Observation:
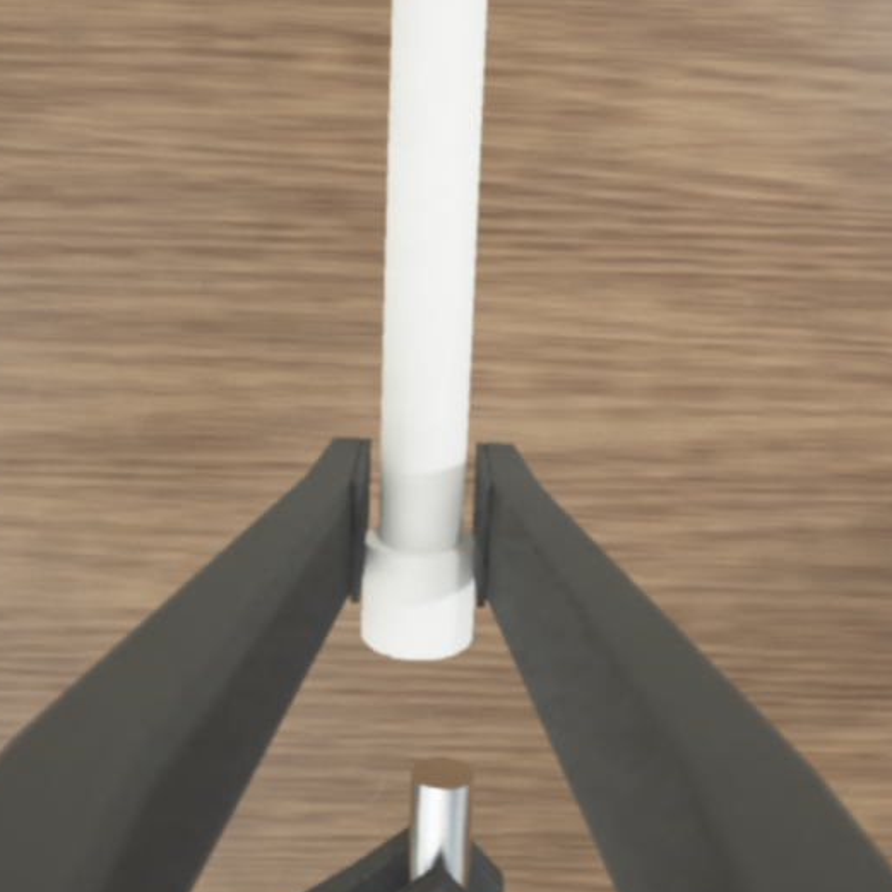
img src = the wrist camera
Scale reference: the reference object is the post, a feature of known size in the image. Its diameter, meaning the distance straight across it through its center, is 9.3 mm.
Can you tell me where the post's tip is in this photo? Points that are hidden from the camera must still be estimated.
(442, 773)

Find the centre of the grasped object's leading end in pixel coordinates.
(416, 636)

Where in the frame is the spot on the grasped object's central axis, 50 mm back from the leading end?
(429, 278)

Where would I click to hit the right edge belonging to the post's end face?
(473, 774)

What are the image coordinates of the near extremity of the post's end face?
(442, 790)

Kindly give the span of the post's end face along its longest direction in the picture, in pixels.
63 px

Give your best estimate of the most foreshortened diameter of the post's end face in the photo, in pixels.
33 px

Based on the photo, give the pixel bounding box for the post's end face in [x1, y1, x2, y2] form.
[411, 756, 473, 790]

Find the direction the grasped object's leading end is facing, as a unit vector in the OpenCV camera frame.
[-0.03, 0.97, 0.23]

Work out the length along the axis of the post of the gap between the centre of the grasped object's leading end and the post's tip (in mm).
23 mm

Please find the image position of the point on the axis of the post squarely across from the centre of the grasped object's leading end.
(448, 626)

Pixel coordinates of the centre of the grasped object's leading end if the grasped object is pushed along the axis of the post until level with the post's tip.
(411, 785)

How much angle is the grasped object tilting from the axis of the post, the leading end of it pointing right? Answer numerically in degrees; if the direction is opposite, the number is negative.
0

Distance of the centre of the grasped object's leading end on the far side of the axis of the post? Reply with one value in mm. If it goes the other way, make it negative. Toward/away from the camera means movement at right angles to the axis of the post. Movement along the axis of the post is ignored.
-4

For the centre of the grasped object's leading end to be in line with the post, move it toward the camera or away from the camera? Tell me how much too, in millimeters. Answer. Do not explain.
away, 4 mm

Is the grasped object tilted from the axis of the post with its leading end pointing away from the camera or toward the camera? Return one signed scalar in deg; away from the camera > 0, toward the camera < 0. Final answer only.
0

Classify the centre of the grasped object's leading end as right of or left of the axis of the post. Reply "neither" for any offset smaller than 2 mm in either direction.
left

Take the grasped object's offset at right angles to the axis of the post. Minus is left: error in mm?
-4 mm
